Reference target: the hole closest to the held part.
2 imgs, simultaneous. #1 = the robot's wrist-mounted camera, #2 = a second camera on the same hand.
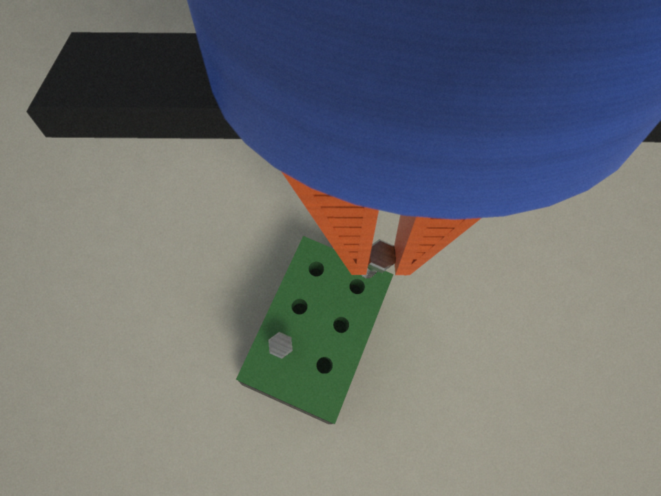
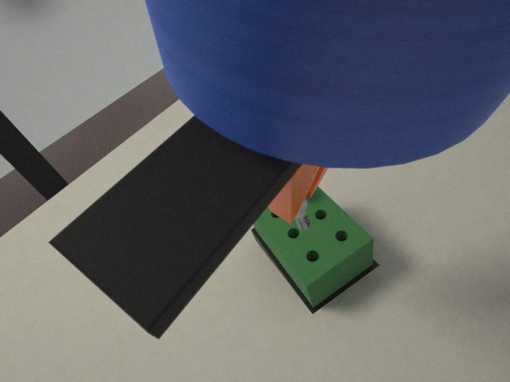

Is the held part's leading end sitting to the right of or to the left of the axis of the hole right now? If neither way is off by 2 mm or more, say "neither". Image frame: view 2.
neither
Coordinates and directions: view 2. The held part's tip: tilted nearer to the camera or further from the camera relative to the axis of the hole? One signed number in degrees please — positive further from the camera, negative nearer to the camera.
2
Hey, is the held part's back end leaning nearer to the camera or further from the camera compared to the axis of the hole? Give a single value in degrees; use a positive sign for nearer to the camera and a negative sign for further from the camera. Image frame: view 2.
2
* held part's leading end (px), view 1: [367, 271]
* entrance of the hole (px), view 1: [357, 286]
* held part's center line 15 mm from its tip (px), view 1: [377, 259]
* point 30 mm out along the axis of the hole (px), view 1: [368, 268]
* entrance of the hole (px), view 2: [312, 256]
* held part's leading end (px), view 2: [304, 225]
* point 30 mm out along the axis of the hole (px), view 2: [303, 221]
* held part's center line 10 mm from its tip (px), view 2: [299, 212]
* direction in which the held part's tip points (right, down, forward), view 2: [0.29, 0.56, 0.78]
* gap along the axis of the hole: 26.7 mm
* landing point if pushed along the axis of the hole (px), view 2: [312, 256]
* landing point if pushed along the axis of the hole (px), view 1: [357, 286]
